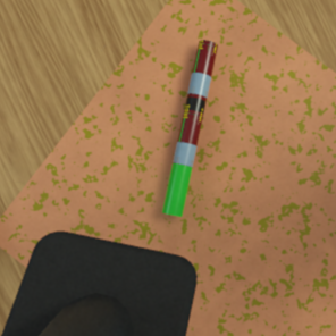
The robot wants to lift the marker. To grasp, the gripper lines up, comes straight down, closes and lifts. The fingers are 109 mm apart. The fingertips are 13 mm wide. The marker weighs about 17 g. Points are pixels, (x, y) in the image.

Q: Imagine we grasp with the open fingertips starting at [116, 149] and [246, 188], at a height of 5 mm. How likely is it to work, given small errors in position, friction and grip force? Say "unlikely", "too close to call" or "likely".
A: likely
